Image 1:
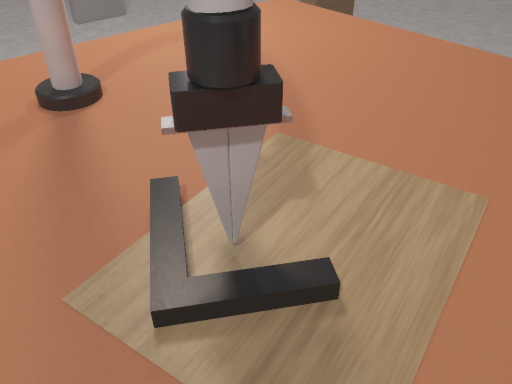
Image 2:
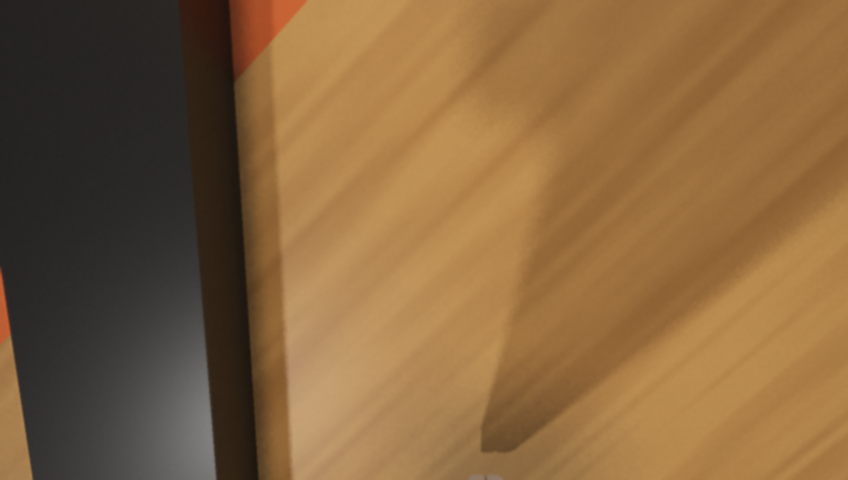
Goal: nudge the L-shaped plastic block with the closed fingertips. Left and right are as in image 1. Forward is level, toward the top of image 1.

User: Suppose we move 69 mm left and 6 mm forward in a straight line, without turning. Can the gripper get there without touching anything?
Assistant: No
